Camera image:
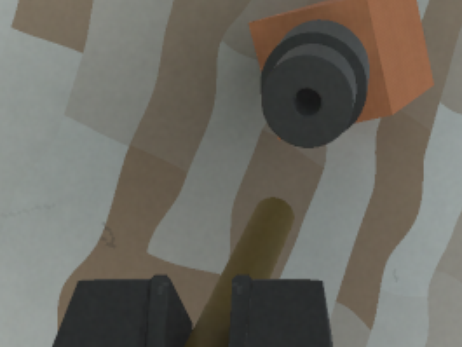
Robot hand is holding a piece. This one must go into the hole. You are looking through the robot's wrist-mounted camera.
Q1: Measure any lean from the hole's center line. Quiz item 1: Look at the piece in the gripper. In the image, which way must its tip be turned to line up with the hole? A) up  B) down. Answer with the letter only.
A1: B

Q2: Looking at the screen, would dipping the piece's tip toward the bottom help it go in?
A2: Yes

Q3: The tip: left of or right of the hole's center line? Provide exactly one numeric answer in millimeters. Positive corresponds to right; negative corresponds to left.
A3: 1

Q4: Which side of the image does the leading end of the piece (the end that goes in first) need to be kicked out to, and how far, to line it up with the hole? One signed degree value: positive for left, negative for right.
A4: 5°

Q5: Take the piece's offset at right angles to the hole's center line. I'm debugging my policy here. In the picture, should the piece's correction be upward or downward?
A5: Upward

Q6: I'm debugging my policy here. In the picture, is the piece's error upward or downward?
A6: Downward

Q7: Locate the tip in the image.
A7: (274, 216)

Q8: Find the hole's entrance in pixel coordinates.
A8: (307, 102)

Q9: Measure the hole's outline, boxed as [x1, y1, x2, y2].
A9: [293, 88, 320, 116]

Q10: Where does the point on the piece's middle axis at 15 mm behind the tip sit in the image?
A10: (246, 275)

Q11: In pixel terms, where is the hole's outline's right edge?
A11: (321, 102)

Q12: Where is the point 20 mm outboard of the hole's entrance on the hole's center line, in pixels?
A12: (297, 124)

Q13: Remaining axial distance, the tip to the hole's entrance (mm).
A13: Unclear when looking along the axis: probably 56 to 76 mm. A side view would help.

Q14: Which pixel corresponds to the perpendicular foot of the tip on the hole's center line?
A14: (260, 210)

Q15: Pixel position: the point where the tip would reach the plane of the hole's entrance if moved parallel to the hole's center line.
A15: (315, 106)
